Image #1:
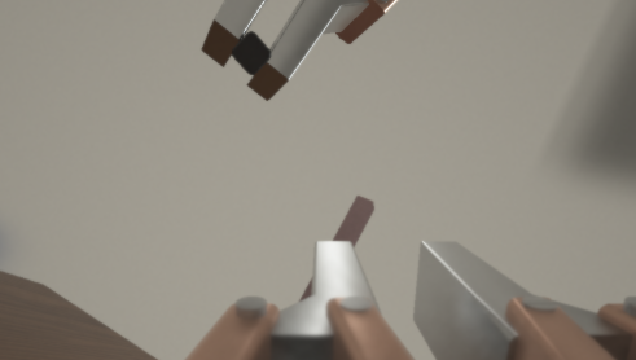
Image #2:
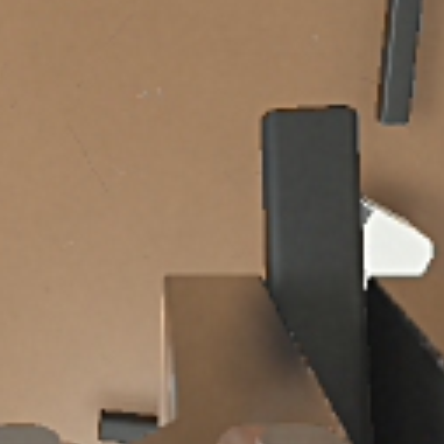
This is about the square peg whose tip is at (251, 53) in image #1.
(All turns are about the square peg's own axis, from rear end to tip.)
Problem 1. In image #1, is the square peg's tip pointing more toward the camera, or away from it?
toward
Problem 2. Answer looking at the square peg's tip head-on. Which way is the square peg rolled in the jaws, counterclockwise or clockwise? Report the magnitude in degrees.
clockwise, 10°
